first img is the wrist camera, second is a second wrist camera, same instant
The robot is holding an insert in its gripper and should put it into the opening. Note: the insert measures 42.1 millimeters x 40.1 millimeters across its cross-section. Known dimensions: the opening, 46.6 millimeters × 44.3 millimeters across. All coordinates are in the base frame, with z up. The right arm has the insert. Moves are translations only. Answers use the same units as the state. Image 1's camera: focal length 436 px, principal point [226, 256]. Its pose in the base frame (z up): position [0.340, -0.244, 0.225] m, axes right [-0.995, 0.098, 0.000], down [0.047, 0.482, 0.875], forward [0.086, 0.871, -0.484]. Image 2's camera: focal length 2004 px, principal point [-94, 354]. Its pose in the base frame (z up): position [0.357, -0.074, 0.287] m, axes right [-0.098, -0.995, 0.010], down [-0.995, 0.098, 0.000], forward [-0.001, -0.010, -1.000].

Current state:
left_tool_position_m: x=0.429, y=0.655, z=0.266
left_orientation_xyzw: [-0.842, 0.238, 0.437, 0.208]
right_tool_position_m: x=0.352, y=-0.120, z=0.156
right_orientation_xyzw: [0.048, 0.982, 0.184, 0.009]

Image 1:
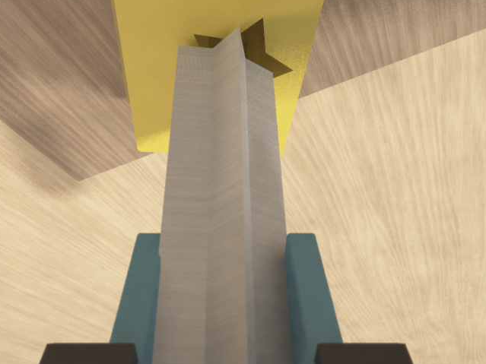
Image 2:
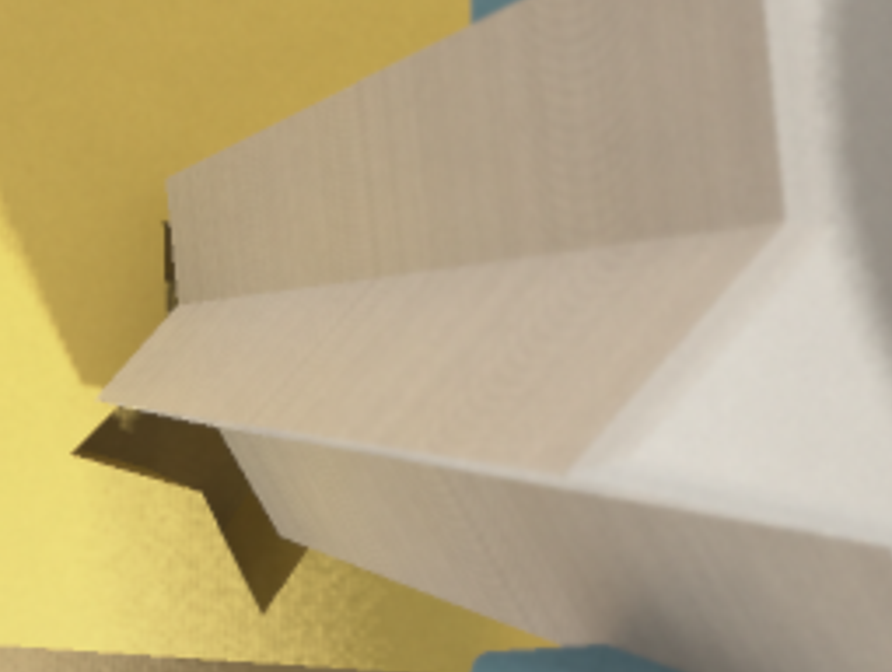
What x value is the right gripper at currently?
0.352
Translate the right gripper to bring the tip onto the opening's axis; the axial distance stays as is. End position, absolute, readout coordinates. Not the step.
x=0.345, y=-0.120, z=0.156
